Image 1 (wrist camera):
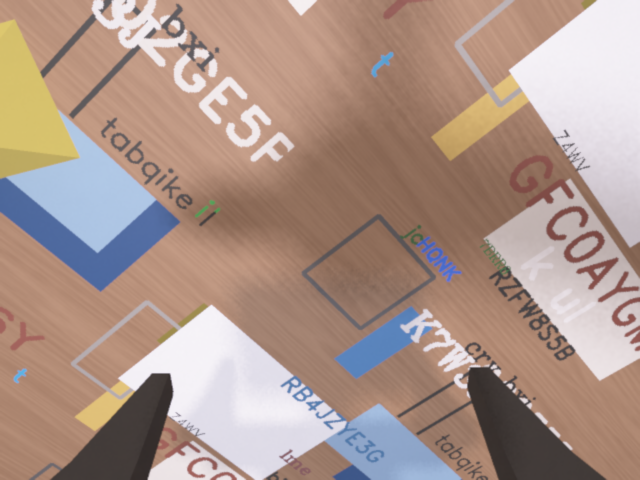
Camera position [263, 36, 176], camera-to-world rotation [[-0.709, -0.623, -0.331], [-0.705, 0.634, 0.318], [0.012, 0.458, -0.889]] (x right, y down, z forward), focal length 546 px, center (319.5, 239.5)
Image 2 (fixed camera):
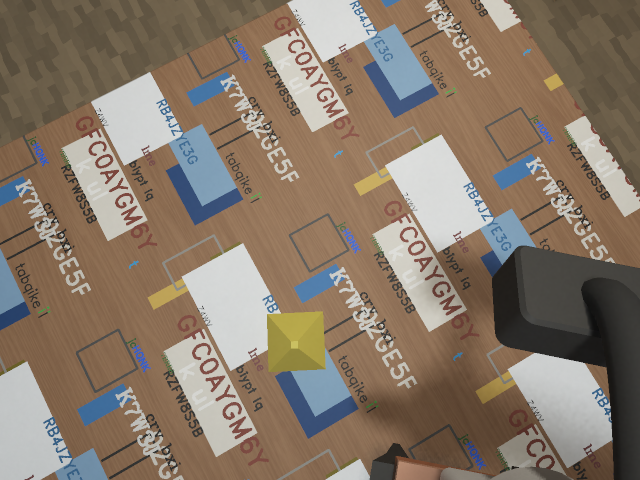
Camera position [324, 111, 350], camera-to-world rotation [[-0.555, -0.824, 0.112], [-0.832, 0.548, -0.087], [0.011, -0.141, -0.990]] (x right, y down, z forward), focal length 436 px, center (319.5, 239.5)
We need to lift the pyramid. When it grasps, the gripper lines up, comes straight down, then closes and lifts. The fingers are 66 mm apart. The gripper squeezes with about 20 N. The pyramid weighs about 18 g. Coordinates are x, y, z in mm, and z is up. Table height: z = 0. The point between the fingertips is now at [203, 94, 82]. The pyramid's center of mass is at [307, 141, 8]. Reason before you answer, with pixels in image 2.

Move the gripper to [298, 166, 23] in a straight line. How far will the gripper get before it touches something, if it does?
Path of the gripper's tip: [454, 460] to [272, 374]
Height above the table: 82 mm to 23 mm
Nothing is in the way.
Answer: All the way
